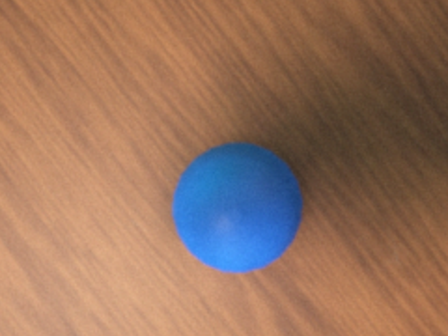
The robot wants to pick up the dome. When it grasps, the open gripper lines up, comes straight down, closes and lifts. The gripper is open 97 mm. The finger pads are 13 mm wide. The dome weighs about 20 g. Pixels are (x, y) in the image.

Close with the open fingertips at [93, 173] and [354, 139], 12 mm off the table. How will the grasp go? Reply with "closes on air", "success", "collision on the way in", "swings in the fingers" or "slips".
slips
